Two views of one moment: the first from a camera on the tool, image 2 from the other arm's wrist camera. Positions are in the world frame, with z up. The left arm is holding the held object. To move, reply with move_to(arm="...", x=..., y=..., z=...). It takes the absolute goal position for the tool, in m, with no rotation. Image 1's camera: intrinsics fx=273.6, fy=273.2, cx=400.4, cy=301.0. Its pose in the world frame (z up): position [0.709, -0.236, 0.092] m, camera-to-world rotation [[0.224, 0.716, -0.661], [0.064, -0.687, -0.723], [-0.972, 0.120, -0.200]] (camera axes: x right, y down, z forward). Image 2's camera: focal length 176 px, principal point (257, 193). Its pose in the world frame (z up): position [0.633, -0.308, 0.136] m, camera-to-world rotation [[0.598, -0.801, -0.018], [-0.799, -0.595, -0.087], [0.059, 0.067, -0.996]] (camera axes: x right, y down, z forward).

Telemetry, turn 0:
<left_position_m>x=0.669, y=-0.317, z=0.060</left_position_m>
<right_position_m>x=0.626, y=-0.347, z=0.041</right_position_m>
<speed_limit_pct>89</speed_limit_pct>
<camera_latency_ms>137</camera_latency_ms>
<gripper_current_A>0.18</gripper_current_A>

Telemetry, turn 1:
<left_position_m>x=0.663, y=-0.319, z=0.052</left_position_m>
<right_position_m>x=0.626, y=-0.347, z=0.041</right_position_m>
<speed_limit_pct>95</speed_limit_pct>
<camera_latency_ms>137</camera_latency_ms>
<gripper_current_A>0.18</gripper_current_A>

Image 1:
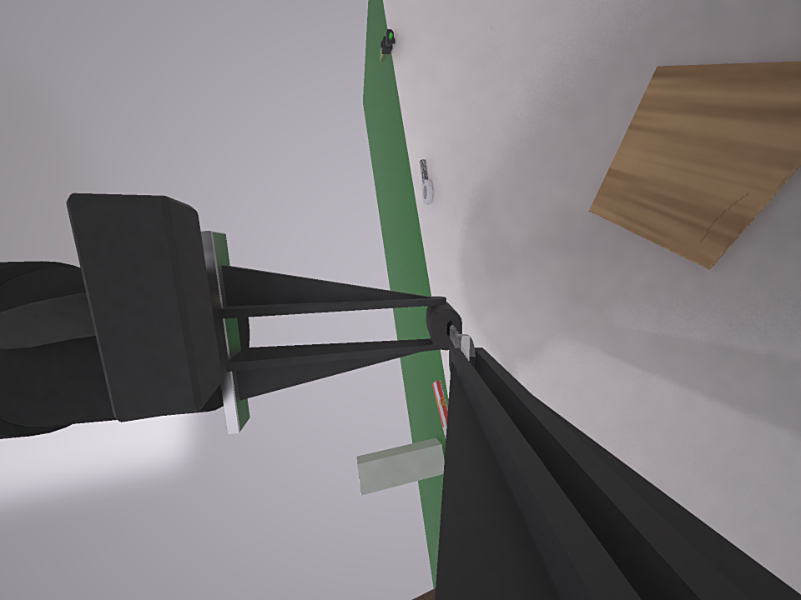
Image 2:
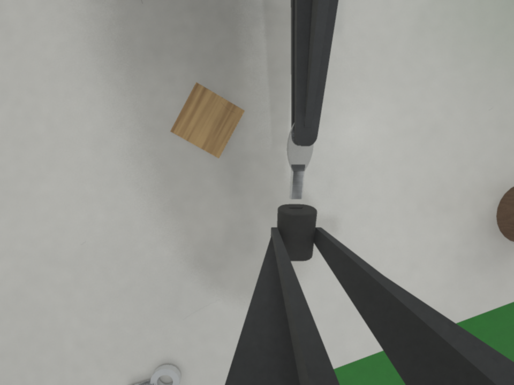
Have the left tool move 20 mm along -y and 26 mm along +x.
move_to(arm="left", x=0.689, y=-0.339, z=0.052)
